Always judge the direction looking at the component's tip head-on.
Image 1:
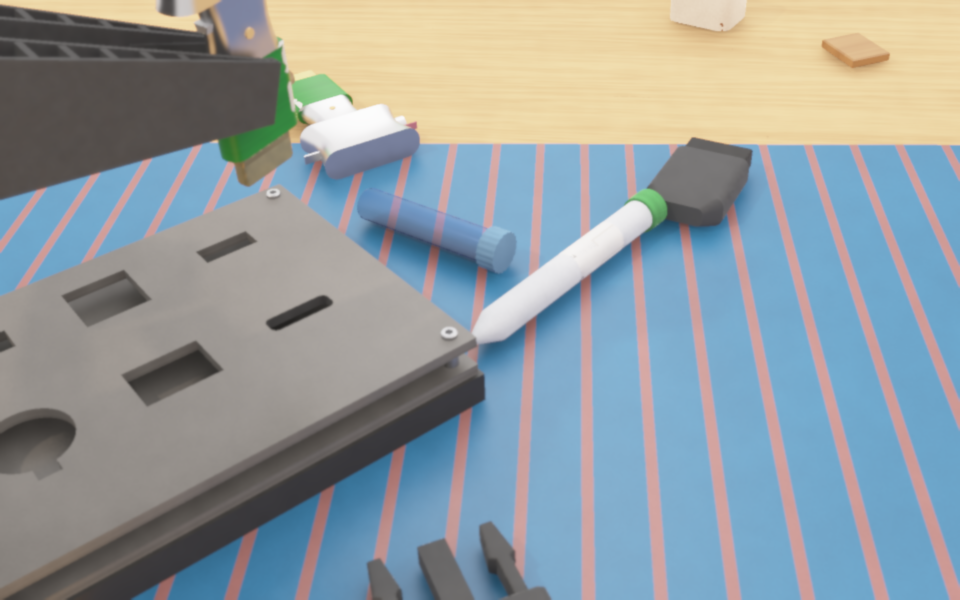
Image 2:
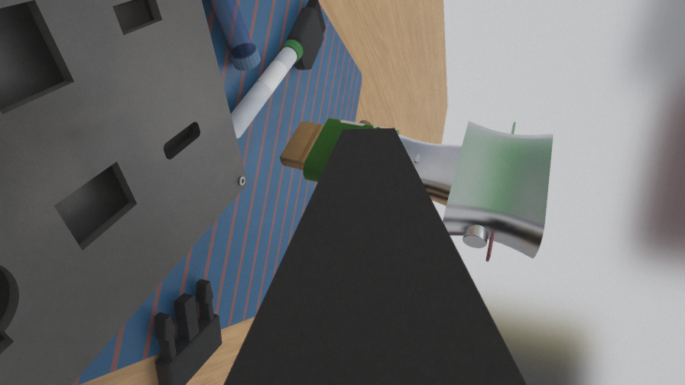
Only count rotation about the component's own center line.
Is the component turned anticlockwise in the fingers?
No
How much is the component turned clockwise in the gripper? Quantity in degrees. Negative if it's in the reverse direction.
+16
